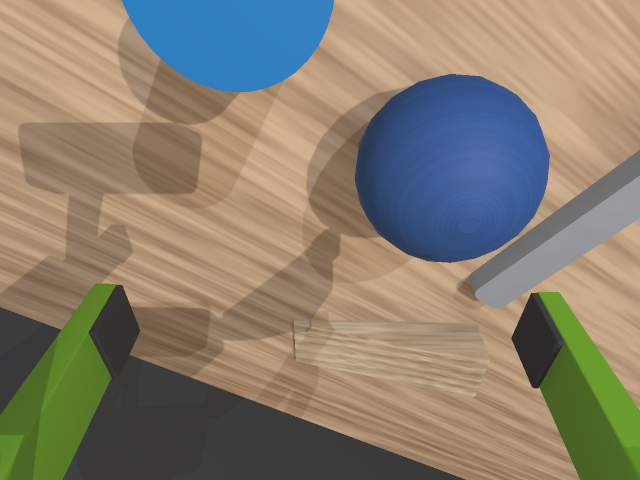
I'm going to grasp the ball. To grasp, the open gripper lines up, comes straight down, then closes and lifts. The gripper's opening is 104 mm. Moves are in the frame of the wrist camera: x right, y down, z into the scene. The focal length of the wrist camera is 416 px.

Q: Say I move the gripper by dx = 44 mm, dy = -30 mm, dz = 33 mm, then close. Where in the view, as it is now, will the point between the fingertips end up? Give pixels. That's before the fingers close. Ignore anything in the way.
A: (449, 209)

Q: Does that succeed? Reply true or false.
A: false
